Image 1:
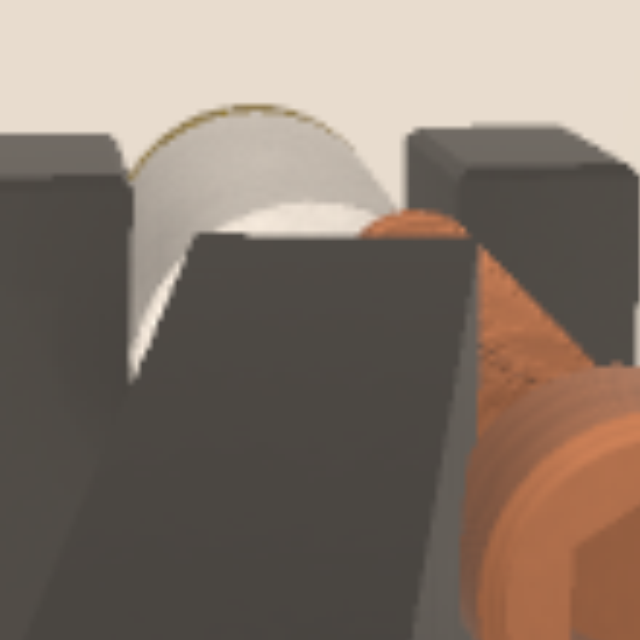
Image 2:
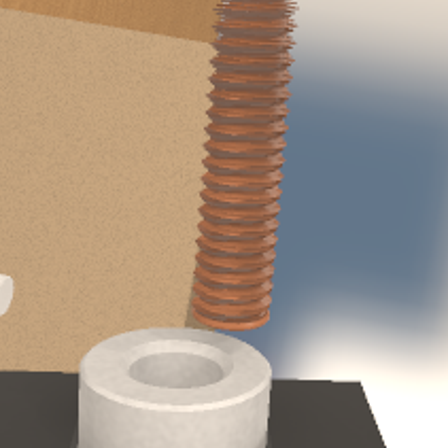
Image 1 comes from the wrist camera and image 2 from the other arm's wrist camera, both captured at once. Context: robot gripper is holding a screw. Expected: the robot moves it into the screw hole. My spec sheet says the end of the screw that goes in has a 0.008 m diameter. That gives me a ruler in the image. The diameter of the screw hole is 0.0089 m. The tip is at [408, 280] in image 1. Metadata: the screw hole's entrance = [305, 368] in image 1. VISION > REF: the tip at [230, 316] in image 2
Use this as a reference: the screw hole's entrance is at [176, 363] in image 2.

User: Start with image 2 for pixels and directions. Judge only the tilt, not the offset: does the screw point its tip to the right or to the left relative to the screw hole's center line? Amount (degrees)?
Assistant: 1 deg left
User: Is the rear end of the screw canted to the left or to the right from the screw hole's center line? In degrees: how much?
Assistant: 1 deg right
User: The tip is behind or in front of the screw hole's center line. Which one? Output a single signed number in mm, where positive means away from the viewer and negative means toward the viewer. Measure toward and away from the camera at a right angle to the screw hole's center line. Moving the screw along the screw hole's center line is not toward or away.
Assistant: 5.3
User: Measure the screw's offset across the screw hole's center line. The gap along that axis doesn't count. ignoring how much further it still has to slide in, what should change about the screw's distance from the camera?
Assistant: make it closer
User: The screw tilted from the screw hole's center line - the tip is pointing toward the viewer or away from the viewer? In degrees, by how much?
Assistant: 0 deg
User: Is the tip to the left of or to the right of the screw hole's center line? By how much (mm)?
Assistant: 4.9 mm right
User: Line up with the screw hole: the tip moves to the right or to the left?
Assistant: Left
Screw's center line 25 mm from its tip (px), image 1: [496, 389]
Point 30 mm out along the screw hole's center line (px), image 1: [376, 528]
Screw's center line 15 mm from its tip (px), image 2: [242, 169]
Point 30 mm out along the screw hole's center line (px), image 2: [192, 41]
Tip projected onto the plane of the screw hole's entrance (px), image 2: [228, 342]
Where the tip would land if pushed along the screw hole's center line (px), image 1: [401, 269]
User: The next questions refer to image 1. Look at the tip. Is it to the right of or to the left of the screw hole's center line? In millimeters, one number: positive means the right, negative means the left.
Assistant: 5.2
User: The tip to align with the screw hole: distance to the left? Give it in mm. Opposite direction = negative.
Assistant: 5.2
